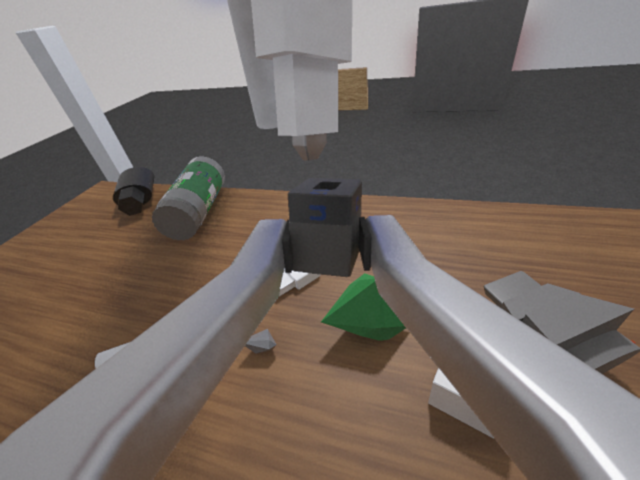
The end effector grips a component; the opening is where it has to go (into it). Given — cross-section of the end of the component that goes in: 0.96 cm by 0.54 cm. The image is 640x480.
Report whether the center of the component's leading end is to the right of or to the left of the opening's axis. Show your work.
Tip at (310, 159), opening at (327, 185)
Gap along the axis ≈ 7.3 mm
Pushed straight in, it lands at (311, 183)
Its miss has a component of 16.2 px left
Scale that way ≈ 3.33 px/mm
Offset = 16.2 / 3.33 = 4.9 mm
Answer: Left

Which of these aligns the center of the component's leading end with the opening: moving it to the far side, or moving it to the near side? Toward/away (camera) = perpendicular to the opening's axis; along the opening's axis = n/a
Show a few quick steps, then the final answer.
Tip at (310, 159), opening at (327, 185)
Gap along the axis ≈ 7.3 mm
Pushed straight in, it lands at (311, 183)
Its miss has a component of 1.9 px to the far side
Scale that way ≈ 0.7 px/mm
Offset = 1.9 / 0.7 = 2.7 mm
Answer: Near side

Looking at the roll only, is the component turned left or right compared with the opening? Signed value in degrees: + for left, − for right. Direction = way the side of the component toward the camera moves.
25

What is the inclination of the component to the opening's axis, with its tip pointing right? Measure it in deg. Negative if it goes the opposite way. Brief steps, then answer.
Tip at (310, 159)
30 mm back along its center line: (306, 41)
If it were straight, that would be at (306, 41)
The difference has a component of 0.0 px left
At about 3.86 px/mm, that's 0.0 / 3.86 = 0.0 mm
Its back end leans asin(0.0 / 30) = 0° that way
Answer: 0

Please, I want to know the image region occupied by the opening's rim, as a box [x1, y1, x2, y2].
[311, 181, 342, 190]

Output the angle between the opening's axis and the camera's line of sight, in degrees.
78°

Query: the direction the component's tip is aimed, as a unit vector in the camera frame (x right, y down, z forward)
[0.02, 0.93, 0.38]

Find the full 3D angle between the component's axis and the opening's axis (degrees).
0°
